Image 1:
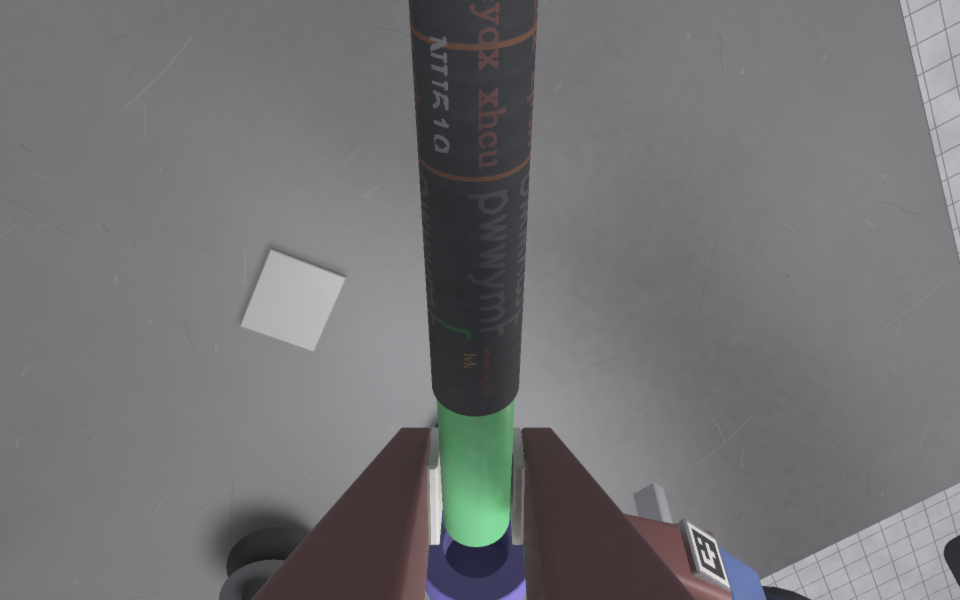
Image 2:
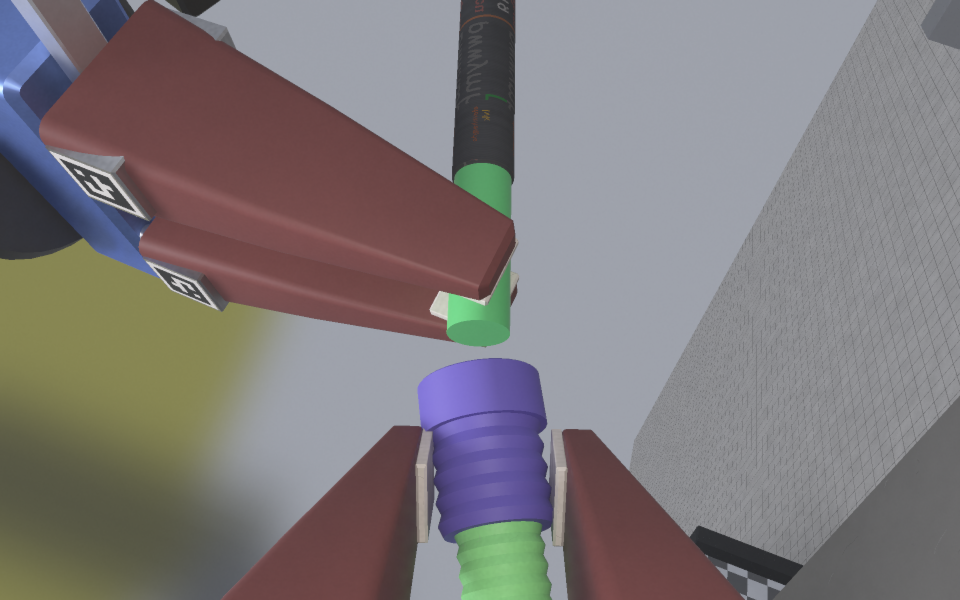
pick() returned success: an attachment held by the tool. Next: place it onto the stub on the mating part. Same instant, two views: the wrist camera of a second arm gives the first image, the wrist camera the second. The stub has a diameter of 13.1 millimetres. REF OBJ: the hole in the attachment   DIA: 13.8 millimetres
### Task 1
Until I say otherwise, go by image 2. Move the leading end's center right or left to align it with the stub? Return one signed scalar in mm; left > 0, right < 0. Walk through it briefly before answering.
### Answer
Leading end at (478, 382), stub at (478, 333)
Gap along the axis ≈ 10.7 mm
Pushed straight on, it lands at (479, 333)
Its miss has a component of 1.3 px right
Scale that way ≈ 4.85 px/mm
Offset = 1.3 / 4.85 = 0.3 mm
So: 0.3
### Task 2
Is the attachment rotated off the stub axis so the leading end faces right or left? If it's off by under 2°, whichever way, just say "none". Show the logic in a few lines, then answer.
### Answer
Leading end at (478, 382)
30 mm back along its center line: (498, 535)
If it were straight, that would be at (473, 536)
The difference has a component of 25.0 px right
At about 5.49 px/mm, that's 25.0 / 5.49 = 4.6 mm
Its back end leans asin(4.6 / 30) = 9° that way, so its leading end points left
So: left
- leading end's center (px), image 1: (476, 545)
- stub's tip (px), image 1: (476, 517)
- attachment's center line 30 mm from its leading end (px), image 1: (476, 595)
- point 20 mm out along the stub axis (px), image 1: (476, 569)
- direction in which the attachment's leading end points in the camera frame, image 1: [0.01, -0.64, -0.77]
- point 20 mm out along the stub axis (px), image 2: (475, 427)
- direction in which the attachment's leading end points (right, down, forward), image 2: [-0.13, -0.88, 0.45]
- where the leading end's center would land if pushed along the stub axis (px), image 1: (476, 515)
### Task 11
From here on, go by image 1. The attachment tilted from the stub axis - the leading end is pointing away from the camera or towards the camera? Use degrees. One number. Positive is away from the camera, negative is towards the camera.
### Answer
-9
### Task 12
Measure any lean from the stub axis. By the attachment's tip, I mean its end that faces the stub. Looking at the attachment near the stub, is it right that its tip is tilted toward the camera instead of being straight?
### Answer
Yes
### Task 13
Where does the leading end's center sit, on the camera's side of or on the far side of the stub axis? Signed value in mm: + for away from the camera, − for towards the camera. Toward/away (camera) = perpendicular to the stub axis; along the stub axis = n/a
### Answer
0.3
